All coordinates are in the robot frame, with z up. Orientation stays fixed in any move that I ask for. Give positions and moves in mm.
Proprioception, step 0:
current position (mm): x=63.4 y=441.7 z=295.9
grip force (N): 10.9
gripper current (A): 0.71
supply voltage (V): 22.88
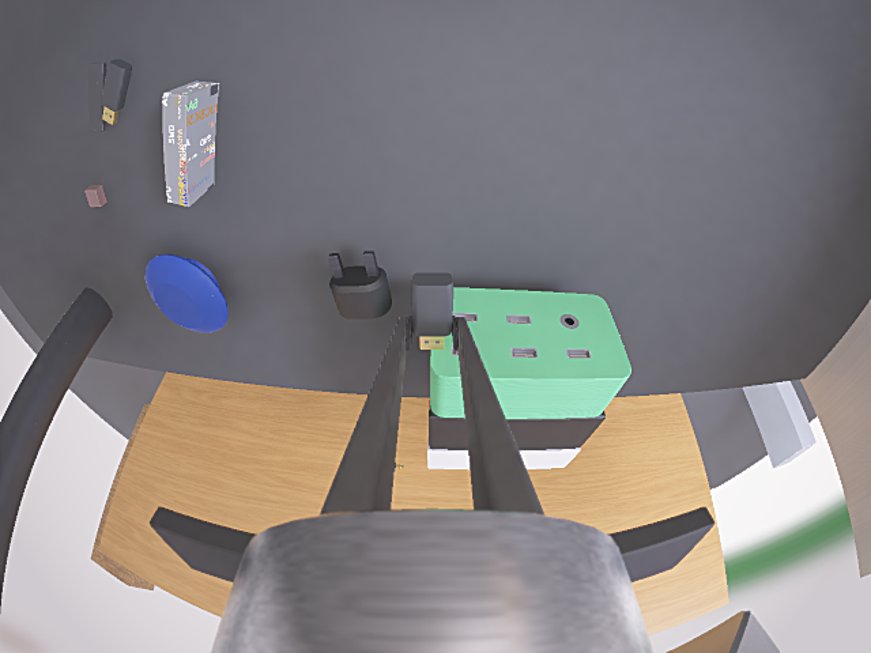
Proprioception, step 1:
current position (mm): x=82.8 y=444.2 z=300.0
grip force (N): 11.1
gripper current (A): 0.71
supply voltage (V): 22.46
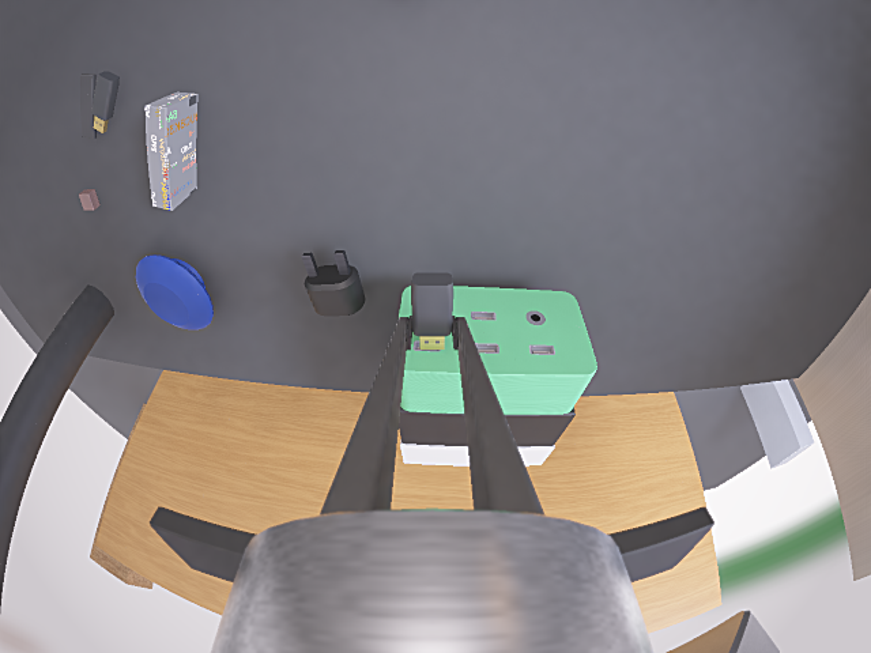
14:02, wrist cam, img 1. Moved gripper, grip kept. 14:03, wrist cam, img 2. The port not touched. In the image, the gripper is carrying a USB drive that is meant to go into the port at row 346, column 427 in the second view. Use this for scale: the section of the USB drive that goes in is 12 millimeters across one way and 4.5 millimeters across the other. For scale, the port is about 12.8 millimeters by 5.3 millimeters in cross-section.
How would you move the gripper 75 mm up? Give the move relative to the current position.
x=0.0 y=0.0 z=75.0
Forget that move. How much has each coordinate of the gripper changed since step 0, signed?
x=19.4 y=2.5 z=4.1
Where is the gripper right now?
x=82.8 y=444.2 z=300.0
